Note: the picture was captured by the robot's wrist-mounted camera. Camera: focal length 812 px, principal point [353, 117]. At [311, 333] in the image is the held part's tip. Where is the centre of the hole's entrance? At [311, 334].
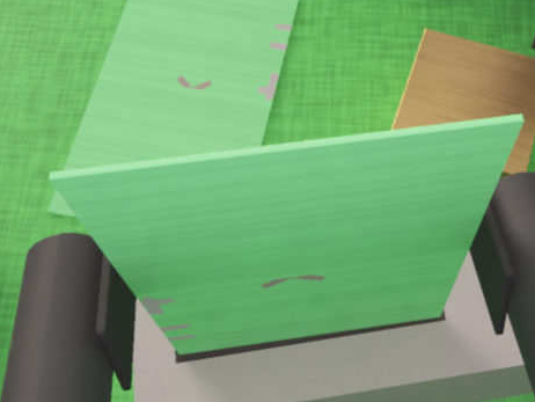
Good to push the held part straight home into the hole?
Yes. It's lined up and straight, so push it straight in.
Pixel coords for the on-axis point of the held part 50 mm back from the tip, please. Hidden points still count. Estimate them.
[303, 252]
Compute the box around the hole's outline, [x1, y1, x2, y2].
[174, 306, 446, 363]
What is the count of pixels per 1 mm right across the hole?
4.8
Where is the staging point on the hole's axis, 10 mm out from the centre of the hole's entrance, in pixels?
[310, 322]
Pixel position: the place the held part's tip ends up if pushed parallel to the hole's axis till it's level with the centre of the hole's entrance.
[311, 334]
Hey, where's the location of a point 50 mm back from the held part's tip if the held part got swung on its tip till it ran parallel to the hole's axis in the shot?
[300, 256]
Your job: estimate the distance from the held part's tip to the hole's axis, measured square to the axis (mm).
0.1 mm
